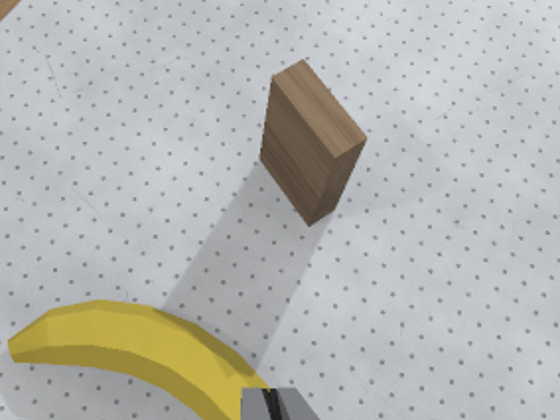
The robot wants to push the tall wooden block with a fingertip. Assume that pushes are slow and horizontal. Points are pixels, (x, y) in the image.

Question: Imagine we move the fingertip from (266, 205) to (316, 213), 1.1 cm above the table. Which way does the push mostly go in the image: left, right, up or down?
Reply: right

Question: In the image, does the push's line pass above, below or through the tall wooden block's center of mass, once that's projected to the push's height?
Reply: Below it

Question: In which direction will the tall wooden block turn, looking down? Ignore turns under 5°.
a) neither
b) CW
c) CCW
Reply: c
